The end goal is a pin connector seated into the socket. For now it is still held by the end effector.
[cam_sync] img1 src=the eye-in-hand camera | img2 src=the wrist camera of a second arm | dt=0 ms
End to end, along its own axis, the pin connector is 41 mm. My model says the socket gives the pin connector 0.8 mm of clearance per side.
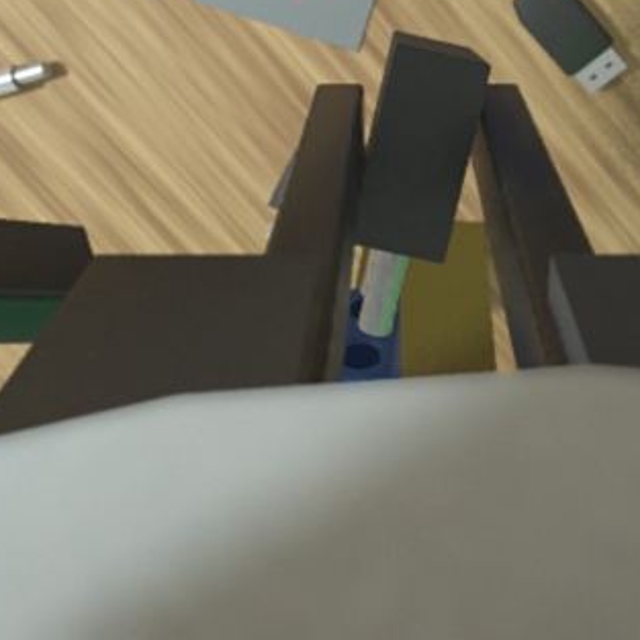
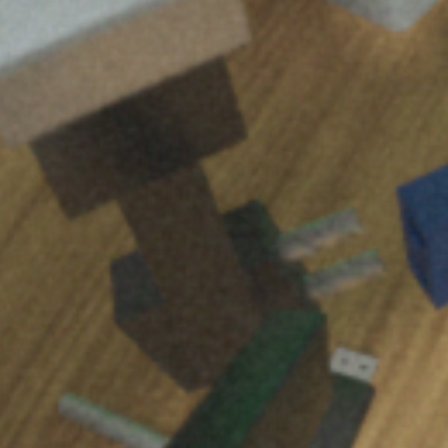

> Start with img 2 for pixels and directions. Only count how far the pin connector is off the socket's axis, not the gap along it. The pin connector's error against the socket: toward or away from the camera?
Toward
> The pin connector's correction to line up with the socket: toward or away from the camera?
Away
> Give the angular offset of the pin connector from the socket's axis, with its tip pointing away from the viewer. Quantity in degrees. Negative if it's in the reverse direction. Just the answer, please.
-17
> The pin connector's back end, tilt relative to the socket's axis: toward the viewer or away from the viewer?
Away
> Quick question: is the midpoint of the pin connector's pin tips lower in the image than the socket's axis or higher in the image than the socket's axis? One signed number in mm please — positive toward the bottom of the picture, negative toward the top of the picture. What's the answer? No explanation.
-4.9
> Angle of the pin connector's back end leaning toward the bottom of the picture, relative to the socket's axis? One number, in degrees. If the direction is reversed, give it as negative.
-4
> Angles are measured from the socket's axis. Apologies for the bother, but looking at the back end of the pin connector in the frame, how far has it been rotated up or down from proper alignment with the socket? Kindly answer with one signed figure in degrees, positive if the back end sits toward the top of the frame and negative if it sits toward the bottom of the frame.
+4°
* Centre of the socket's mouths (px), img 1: [363, 327]
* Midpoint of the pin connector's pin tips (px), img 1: [374, 310]
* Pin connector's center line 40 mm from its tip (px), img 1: [435, 52]
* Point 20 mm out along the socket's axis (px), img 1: [362, 213]
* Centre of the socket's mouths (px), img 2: [415, 251]
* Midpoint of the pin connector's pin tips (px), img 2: [369, 240]
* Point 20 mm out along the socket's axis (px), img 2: [308, 303]
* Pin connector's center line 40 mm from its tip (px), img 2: [153, 328]
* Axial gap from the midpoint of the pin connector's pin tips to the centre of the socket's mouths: 6.8 mm
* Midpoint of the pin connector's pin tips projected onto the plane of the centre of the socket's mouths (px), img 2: [406, 223]
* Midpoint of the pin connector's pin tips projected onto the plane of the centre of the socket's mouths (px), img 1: [375, 349]
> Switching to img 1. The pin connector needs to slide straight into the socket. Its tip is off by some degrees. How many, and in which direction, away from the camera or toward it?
10 degrees, toward the camera.
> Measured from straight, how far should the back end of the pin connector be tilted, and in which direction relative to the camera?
10°, toward the camera
